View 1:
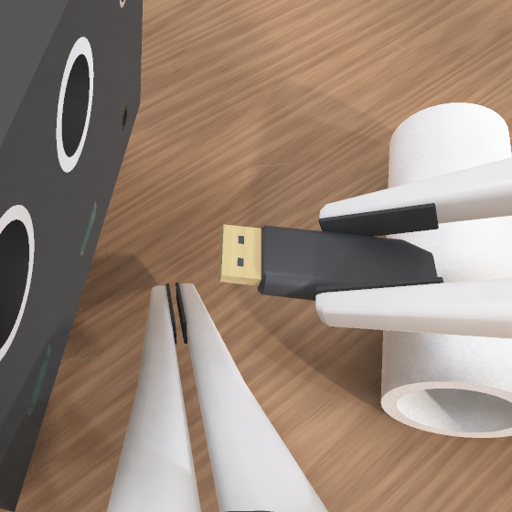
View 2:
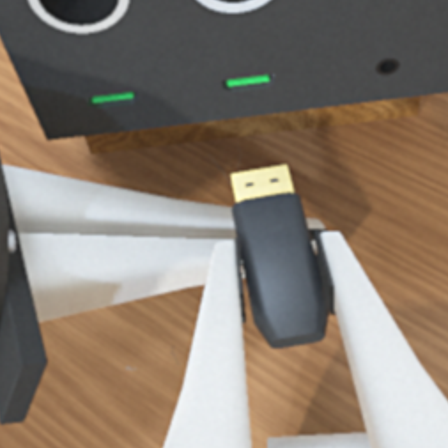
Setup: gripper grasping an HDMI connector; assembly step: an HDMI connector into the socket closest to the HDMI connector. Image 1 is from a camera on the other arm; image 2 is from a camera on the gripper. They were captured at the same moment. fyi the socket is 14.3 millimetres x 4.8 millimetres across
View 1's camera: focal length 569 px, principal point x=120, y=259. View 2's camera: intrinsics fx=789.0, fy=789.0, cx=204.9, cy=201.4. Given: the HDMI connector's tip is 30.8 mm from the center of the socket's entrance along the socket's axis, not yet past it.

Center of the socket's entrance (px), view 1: x=88, y=230
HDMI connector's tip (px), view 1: x=220, y=254
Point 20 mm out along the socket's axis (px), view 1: x=173, y=245
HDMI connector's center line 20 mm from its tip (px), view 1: x=309, y=264
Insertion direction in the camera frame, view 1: [-0.97, -0.19, 0.13]
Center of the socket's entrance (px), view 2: x=248, y=83
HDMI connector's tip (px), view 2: x=259, y=174
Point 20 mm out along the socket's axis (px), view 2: x=254, y=140
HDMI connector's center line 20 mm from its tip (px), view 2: x=274, y=240
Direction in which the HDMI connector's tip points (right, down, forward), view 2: [-0.14, -0.81, 0.57]
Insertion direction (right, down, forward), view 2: [-0.05, -0.82, 0.57]
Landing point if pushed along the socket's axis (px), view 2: x=248, y=84
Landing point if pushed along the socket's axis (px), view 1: x=88, y=230
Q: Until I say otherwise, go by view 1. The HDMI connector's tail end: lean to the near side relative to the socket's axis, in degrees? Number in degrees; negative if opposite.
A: -3
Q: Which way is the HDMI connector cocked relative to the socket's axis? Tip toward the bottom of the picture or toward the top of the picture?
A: Down
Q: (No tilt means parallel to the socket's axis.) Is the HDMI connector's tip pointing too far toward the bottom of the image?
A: Yes
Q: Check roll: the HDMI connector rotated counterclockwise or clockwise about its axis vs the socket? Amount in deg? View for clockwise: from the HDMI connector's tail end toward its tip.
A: 2° clockwise
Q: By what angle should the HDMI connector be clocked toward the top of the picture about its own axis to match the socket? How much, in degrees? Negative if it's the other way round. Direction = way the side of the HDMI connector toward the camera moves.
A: -2
